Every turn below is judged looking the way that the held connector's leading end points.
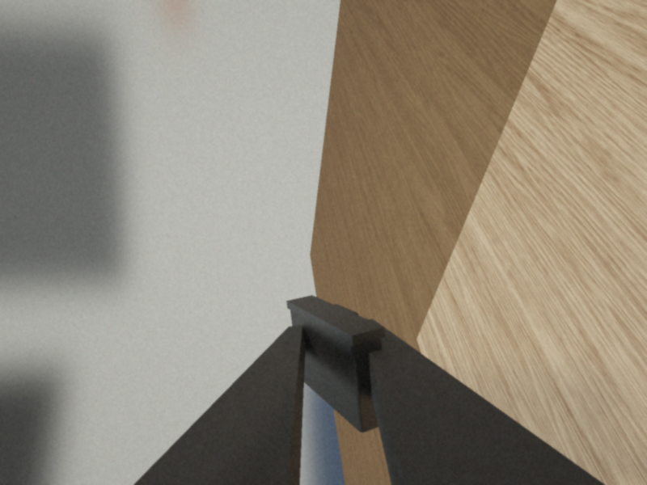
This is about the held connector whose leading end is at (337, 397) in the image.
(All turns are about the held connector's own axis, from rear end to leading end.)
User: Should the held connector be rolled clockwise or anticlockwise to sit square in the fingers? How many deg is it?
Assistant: Clockwise, 25°
